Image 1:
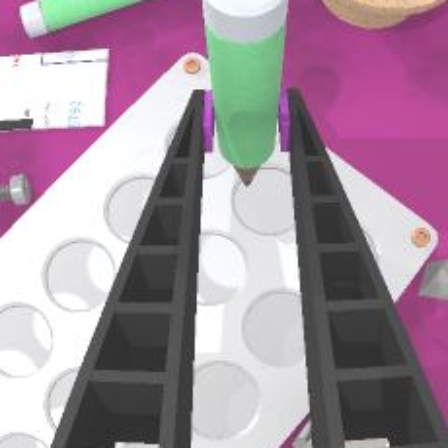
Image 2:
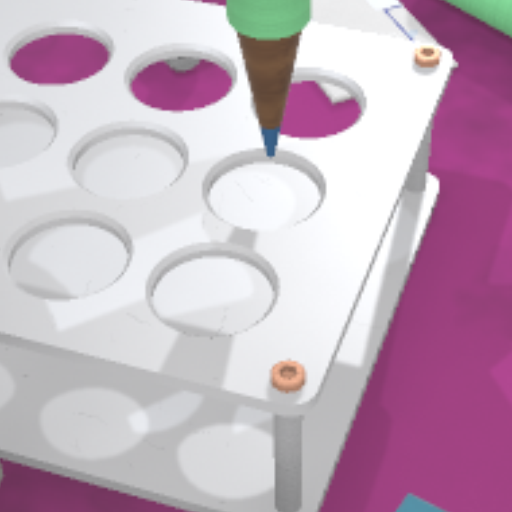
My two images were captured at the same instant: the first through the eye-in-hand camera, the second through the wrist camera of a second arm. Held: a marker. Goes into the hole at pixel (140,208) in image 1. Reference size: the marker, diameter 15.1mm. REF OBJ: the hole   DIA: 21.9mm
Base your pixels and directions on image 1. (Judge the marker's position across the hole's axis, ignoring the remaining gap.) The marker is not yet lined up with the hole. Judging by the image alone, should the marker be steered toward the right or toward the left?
Toward the left
